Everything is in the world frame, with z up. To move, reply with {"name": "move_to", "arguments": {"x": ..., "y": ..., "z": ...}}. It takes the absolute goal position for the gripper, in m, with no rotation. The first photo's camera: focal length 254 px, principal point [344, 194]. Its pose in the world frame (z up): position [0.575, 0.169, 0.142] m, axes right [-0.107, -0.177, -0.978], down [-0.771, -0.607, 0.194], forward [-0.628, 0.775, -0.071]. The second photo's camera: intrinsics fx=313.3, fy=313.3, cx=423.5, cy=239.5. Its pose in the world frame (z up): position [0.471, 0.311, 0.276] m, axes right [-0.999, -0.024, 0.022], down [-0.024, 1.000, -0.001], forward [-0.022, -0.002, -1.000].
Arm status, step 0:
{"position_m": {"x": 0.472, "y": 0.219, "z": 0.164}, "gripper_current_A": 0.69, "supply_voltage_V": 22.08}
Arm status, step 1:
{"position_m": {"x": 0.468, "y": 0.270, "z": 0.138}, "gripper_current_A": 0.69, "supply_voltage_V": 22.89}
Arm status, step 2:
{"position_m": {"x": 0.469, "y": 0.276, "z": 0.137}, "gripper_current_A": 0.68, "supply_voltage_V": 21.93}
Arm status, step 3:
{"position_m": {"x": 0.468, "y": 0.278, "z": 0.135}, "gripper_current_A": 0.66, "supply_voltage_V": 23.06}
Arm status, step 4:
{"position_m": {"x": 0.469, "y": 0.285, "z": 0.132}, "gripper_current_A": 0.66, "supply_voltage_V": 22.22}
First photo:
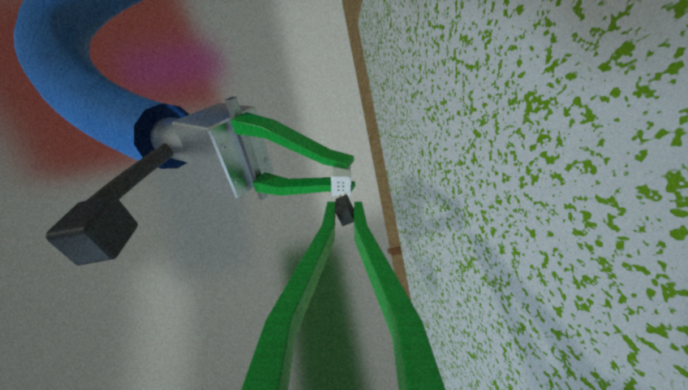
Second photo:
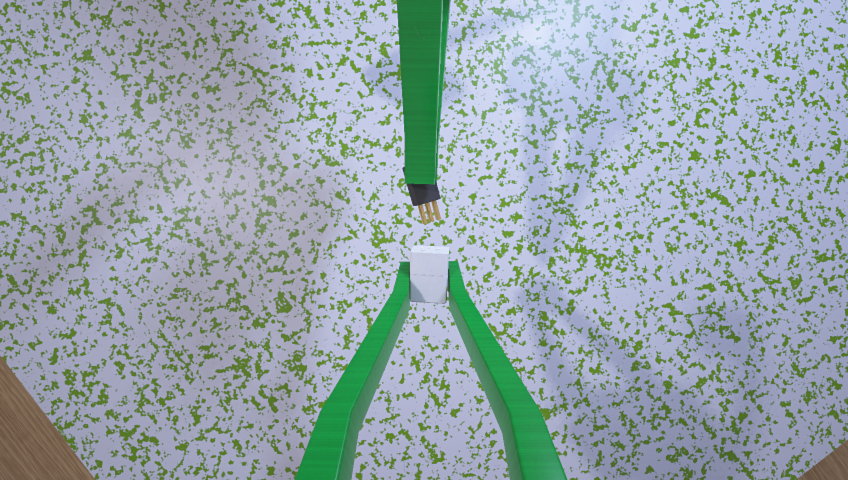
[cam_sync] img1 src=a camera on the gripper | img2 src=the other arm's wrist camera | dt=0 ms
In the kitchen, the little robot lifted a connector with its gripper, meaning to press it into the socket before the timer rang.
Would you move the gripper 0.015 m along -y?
{"name": "move_to", "arguments": {"x": 0.469, "y": 0.270, "z": 0.132}}

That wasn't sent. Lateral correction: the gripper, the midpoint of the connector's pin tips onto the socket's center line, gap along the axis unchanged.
{"name": "move_to", "arguments": {"x": 0.469, "y": 0.286, "z": 0.135}}

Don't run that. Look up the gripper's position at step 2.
{"x": 0.469, "y": 0.276, "z": 0.137}
